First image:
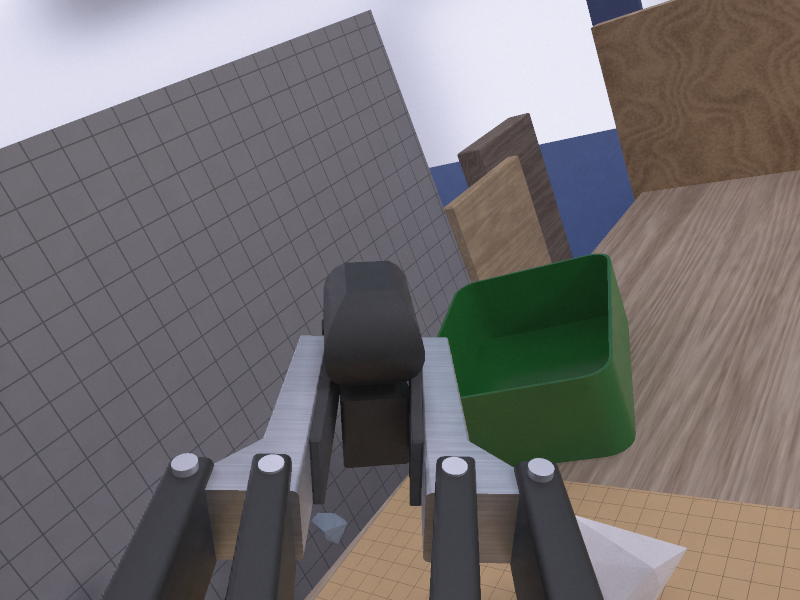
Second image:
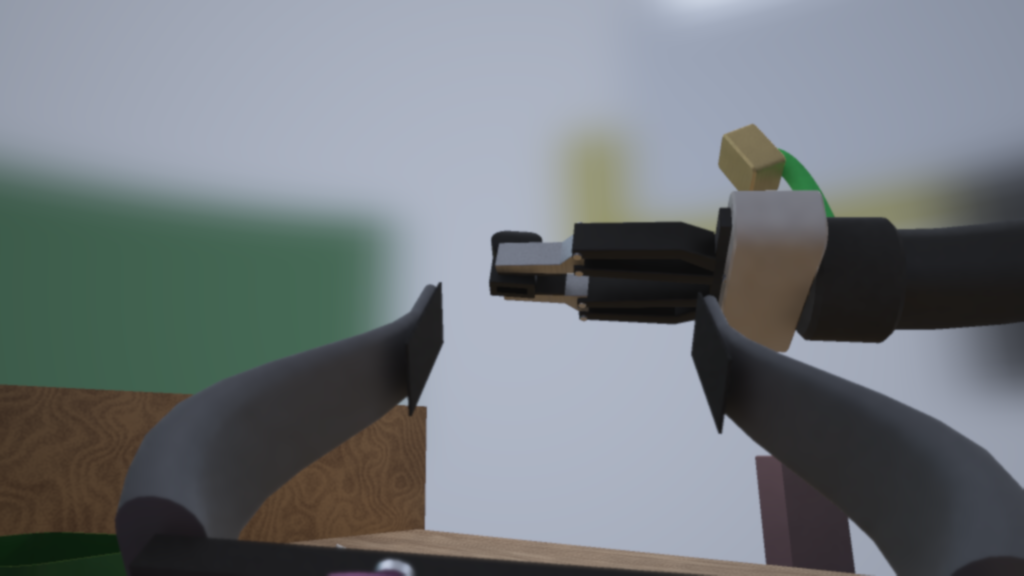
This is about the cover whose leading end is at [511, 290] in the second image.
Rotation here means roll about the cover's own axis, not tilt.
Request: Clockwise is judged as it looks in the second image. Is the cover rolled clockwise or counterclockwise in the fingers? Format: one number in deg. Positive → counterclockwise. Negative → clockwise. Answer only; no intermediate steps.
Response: -6.2
